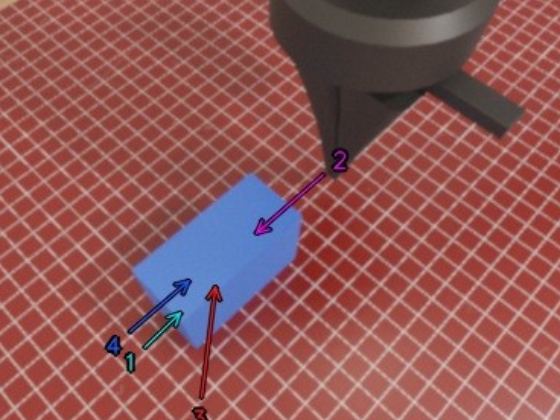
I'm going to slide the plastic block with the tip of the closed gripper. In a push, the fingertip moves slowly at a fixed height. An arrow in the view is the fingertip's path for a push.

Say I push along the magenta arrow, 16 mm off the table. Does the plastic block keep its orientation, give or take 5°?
Yes
